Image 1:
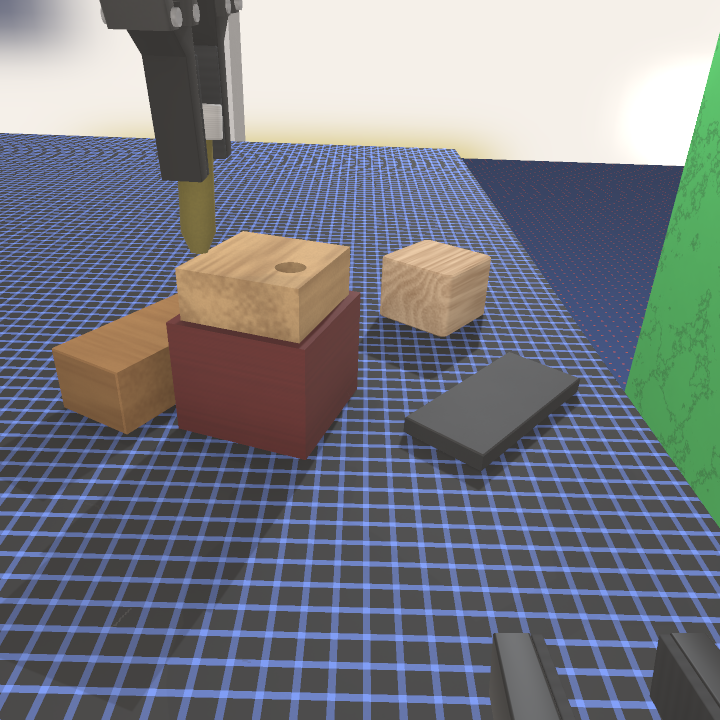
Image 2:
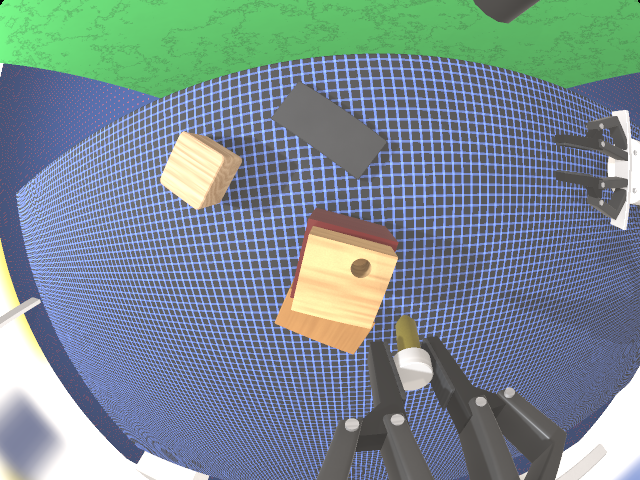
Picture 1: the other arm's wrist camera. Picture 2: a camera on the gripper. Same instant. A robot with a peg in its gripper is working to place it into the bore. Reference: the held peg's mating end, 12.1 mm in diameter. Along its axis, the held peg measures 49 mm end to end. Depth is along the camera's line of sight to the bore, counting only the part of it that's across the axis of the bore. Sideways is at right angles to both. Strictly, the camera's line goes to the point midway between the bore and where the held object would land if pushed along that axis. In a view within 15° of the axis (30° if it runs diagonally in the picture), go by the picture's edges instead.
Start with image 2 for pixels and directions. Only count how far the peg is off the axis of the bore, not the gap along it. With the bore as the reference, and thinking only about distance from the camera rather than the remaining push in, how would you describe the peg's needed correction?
Closer to the camera
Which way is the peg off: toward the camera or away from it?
Away from the camera, 35.6 mm.
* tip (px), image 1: (199, 252)
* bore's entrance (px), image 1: (290, 267)
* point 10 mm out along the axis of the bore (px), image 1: (290, 243)
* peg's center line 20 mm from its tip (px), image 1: (196, 194)
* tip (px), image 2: (404, 318)
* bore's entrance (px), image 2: (361, 268)
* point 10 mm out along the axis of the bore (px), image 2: (362, 275)
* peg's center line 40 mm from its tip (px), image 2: (411, 364)
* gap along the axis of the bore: 13.7 mm
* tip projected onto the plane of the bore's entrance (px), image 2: (400, 307)
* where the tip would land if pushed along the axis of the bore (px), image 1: (202, 288)
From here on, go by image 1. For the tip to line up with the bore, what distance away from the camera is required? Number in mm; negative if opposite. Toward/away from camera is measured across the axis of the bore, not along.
19.4
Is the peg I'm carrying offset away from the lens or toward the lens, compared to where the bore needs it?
It's offset toward the lens.
